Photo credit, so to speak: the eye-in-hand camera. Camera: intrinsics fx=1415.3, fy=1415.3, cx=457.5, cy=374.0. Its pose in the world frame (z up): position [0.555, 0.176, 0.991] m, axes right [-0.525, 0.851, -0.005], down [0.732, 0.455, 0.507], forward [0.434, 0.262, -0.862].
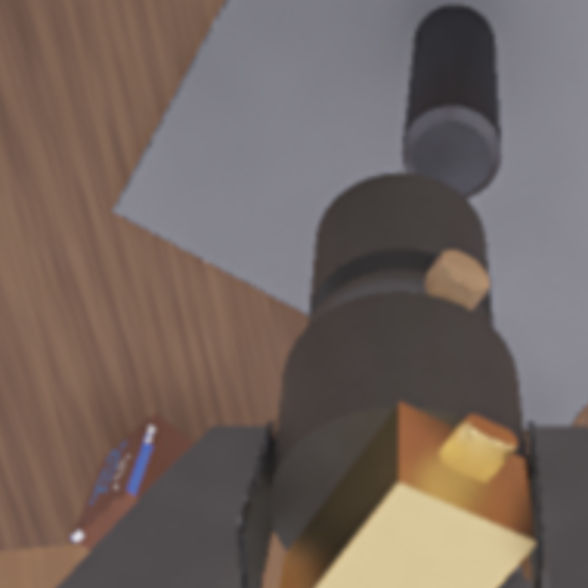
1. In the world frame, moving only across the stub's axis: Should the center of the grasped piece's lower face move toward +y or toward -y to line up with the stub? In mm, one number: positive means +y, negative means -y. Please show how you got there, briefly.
Move to the right ≈ 6.8 mm, along [-0.47, 0.88, 0.00]
Move further from the camera ≈ -4.2 mm, along [0.88, 0.47, 0.00]
y: 6.8 × 0.88 + -4.2 × 0.47 = 4.0 mm
Answer: +4.0
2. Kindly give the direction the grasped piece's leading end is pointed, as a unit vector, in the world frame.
[-0.09, -0.10, -0.99]
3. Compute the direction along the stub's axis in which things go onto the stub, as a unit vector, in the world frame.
[0.00, 0.00, -1.00]
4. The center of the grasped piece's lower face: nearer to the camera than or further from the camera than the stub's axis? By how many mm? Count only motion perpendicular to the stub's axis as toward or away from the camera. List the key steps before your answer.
Leading end at (401, 246), stub at (451, 158)
Gap along the axis ≈ 24.6 mm
Pushed straight on, it lands at (407, 180)
Its miss has a component of 24.5 px further from the camera
Scale that way ≈ 5.89 px/mm
Offset = 24.5 / 5.89 = 4.2 mm
Answer: 4.2 mm further
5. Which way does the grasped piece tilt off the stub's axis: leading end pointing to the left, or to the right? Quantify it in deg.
3° left
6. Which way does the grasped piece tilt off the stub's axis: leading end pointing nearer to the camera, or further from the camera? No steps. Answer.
nearer
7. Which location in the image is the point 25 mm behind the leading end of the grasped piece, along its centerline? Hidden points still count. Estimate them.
(400, 350)
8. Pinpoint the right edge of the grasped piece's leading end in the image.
(486, 249)
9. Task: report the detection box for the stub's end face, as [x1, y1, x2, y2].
[412, 120, 491, 195]
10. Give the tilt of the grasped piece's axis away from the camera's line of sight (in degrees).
33
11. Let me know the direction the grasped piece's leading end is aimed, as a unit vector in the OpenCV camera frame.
[-0.03, -0.61, 0.79]
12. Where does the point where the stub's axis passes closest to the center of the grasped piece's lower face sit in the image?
(450, 223)
